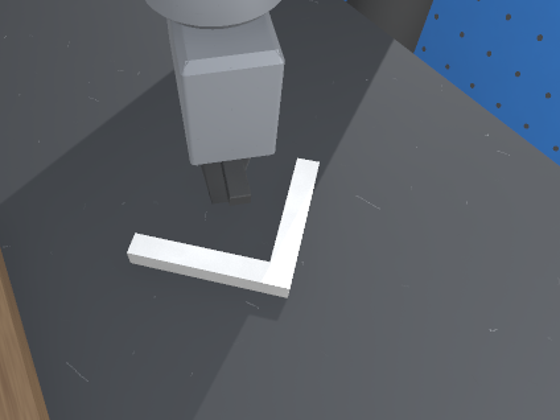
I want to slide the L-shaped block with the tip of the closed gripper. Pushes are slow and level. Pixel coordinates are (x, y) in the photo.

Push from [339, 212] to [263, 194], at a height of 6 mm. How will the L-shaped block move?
It slides, and turns counterclockwise by about 30° (seen from above).
